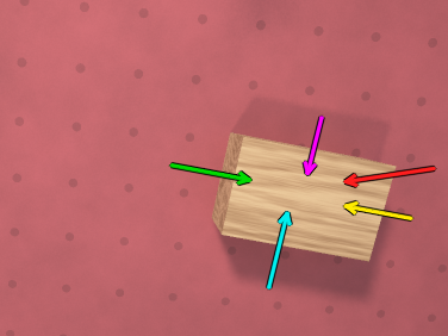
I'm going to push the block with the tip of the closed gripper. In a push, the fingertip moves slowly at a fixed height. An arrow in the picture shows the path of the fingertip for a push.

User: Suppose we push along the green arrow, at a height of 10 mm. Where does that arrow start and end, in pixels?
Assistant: From (171, 165) to (248, 179)

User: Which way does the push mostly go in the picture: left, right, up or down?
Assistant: right

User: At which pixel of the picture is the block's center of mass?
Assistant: (296, 194)

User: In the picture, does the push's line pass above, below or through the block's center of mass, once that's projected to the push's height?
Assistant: Through it

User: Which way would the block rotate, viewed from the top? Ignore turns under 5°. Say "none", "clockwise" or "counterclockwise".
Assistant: none
